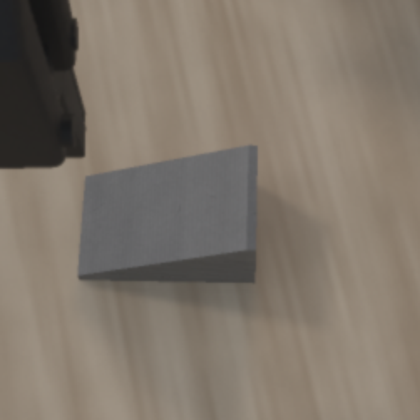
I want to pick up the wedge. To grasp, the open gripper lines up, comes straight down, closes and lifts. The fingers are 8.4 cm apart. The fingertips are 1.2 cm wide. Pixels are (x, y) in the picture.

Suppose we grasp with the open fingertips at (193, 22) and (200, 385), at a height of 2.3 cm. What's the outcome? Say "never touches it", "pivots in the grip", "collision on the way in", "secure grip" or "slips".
never touches it
